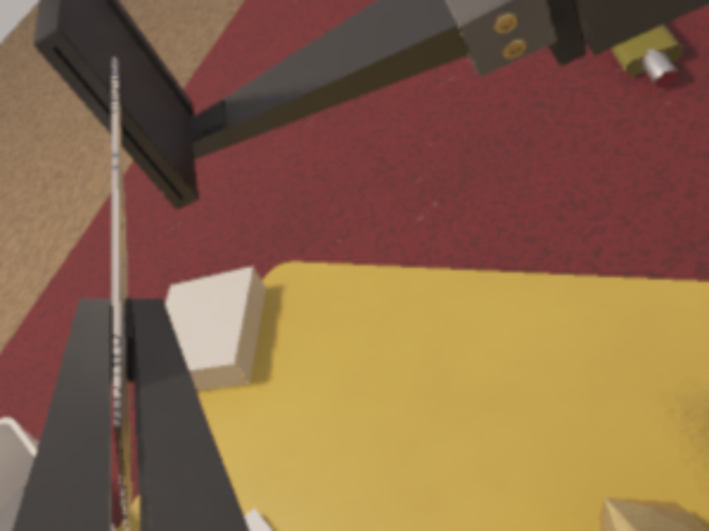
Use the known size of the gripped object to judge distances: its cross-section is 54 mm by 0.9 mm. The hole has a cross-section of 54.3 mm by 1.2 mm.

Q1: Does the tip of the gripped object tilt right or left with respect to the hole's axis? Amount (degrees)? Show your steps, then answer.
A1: Tip at [120, 154]
50 mm back along its center line: [122, 321]
If it were straight, that would be at [122, 321]
The difference has a component of 0.0 px right
At about 5.08 px/mm, that's 0.0 / 5.08 = 0.0 mm
Its back end leans asin(0.0 / 50) = 0° that way
Answer: 0°

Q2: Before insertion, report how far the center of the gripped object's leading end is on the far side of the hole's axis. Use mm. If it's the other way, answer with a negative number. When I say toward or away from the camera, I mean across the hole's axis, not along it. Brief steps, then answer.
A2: Tip at [120, 154], hole at [125, 131]
Gap along the axis ≈ 0.6 mm
Pushed straight in, it lands at [119, 152]
Its miss has a component of 21.0 px to the far side
Scale that way ≈ 3.27 px/mm
Offset = 21.0 / 3.27 = 6.4 mm
Answer: 6.4

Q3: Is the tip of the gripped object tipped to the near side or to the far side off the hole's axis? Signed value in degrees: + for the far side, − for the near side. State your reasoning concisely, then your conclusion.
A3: Tip at [120, 154]
50 mm back along its center line: [122, 321]
If it were straight, that would be at [122, 321]
The difference has a component of 0.0 px to the far side
At about 2.94 px/mm, that's 0.0 / 2.94 = 0.0 mm
Its back end leans asin(0.0 / 50) = 0° that way
Answer: 0

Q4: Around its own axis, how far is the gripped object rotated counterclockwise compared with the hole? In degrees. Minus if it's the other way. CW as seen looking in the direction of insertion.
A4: -32

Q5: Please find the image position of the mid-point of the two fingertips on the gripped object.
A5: [121, 318]

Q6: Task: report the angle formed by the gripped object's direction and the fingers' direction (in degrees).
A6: 27°

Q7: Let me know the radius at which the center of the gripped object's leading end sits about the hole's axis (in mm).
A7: 6.6 mm
